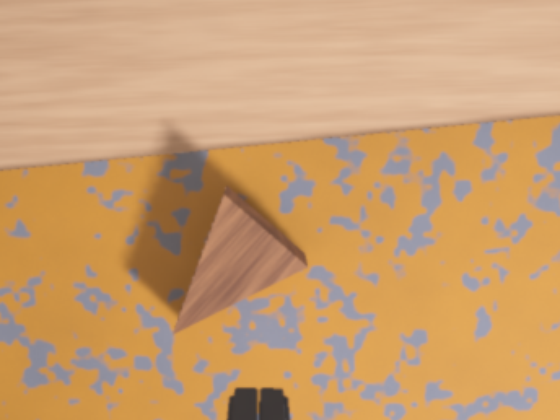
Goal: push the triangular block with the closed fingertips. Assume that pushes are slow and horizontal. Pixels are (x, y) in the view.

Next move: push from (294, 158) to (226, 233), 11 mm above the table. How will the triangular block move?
It slides, and turns counterclockwise by about 25° (seen from above).
